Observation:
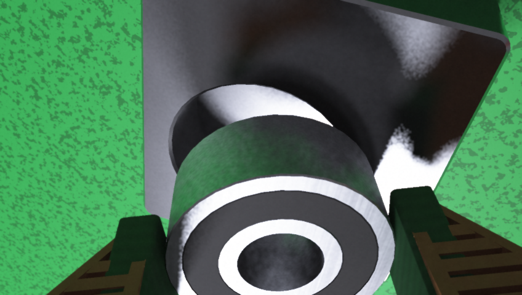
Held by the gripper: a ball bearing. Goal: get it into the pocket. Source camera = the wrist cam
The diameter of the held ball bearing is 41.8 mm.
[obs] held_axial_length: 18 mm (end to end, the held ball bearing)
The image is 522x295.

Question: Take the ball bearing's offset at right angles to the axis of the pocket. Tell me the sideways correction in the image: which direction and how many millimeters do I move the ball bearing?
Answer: Left, 6.0 mm

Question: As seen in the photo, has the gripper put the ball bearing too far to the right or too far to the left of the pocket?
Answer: It has put it too far to the right.

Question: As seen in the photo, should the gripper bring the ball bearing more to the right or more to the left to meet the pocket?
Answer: It should bring it more to the left.

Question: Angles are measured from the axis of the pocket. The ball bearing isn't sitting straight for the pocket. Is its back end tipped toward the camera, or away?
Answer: Toward

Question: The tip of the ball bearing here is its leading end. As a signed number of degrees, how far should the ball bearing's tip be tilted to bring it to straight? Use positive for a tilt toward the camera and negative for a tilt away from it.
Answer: +6°

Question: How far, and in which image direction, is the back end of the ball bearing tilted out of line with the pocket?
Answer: 16° to the right

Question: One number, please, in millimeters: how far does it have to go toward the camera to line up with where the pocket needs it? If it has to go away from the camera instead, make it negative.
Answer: -2.2 mm
